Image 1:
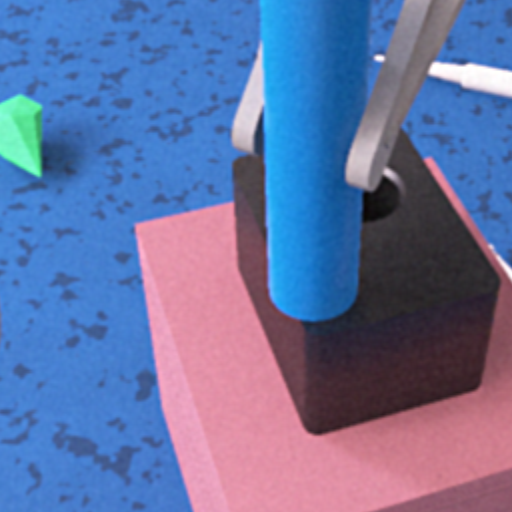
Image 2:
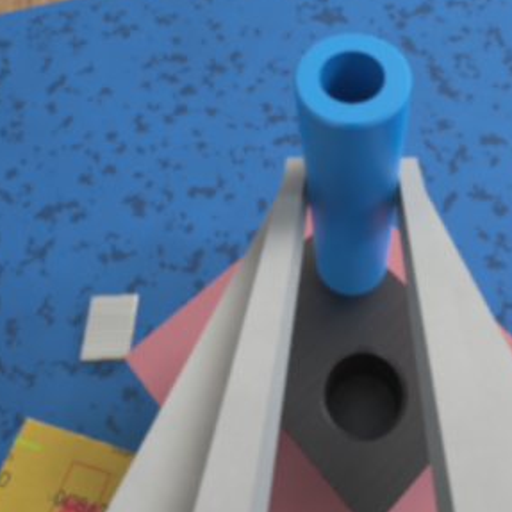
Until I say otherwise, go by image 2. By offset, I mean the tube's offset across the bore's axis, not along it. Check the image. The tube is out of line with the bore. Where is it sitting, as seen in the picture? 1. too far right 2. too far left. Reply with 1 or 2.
2
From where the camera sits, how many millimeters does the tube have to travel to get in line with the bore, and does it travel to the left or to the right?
3.6 mm, to the right
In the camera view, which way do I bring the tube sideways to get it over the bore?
To the right
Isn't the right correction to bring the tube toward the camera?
Yes
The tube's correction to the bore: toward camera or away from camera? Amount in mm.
Toward camera, 30.9 mm.
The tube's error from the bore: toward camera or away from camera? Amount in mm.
Away from camera, 30.9 mm.
